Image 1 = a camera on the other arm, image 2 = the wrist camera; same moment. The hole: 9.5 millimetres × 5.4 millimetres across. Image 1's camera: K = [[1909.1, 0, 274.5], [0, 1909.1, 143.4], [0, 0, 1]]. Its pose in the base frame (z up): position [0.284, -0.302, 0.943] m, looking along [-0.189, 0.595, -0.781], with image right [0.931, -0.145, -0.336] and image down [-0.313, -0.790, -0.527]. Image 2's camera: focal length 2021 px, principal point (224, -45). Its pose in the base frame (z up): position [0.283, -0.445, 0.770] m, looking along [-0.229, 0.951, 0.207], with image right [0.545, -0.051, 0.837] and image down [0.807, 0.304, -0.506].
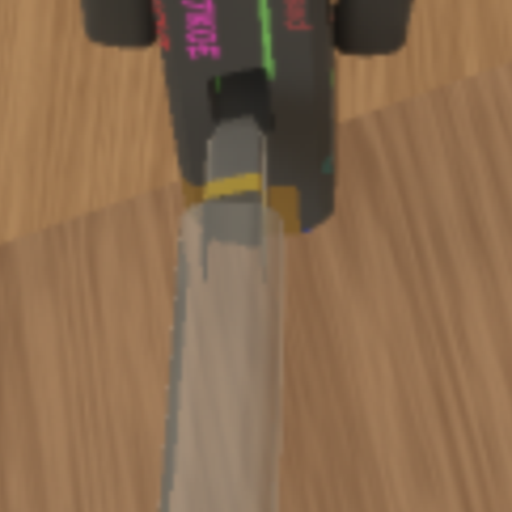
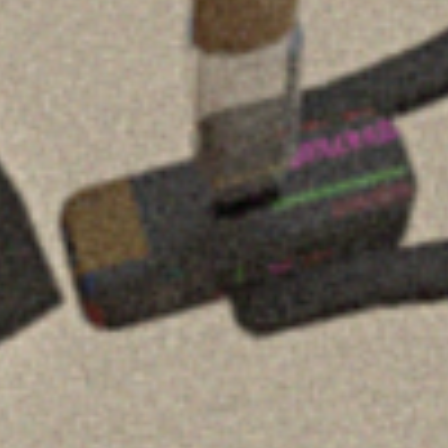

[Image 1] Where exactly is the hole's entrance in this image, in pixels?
(240, 101)
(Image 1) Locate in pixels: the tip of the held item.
(239, 134)
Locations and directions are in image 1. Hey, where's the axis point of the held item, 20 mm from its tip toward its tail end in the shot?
(229, 325)
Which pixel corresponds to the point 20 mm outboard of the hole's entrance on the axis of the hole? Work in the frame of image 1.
(231, 287)
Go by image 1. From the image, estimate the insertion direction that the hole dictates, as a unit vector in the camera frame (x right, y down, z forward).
[0.03, -0.80, 0.59]
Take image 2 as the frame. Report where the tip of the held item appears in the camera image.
(241, 182)
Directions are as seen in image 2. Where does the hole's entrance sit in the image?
(242, 192)
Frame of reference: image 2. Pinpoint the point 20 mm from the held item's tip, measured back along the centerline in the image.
(243, 119)
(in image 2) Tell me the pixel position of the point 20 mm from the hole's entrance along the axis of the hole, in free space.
(243, 131)
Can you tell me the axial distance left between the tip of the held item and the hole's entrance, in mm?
3.7 mm
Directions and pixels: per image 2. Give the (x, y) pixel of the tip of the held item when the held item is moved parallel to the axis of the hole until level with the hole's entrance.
(241, 192)
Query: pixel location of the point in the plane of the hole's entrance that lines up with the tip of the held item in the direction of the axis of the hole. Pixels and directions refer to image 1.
(241, 102)
